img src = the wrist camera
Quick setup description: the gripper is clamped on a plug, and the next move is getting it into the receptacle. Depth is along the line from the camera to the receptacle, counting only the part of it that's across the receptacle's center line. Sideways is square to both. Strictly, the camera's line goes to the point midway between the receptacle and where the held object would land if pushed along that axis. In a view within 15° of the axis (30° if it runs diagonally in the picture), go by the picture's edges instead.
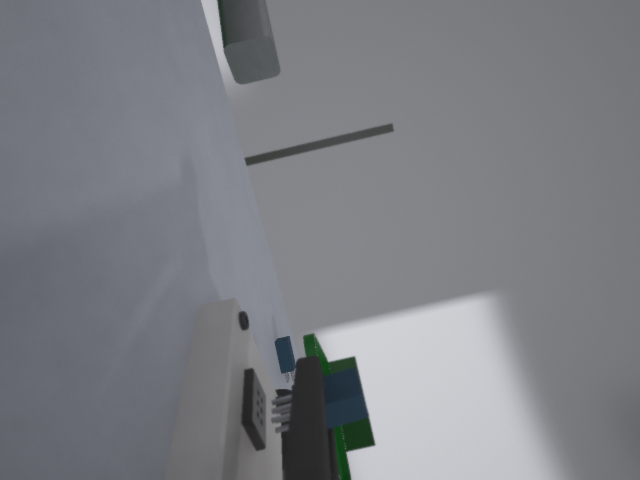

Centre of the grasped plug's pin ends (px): [273, 416]
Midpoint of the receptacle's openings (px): [259, 407]
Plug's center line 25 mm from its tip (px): [360, 391]
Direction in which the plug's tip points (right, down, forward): [-0.96, 0.27, 0.00]
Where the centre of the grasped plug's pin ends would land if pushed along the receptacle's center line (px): [259, 419]
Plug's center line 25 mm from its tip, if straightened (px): [361, 396]

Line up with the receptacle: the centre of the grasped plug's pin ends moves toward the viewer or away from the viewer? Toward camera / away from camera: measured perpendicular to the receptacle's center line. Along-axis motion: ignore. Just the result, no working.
Away

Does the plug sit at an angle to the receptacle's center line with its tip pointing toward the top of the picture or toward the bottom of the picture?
Down

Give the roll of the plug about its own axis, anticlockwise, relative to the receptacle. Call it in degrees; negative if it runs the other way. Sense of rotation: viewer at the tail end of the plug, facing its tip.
-14.2
